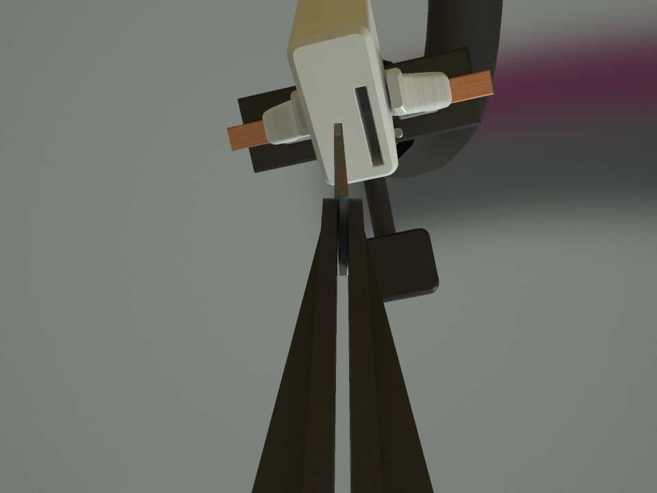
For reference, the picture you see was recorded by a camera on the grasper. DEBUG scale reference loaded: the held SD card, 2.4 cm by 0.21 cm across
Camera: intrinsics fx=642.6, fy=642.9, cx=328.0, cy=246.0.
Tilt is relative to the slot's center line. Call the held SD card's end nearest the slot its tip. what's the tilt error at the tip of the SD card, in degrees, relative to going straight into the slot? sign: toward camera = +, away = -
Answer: +4°

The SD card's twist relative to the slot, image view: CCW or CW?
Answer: CW

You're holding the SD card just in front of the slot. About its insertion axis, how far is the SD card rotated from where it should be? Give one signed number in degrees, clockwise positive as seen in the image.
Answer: +13°

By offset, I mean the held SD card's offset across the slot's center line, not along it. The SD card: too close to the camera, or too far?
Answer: Too far

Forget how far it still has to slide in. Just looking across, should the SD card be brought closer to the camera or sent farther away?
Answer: closer

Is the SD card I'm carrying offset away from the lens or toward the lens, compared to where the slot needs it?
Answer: It's offset away from the lens.

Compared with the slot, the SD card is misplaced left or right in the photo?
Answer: Left

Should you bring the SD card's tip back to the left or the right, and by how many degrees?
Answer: The right, 3°

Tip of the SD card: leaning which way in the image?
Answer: Left

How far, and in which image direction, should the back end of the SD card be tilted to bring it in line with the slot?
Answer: 3° to the left
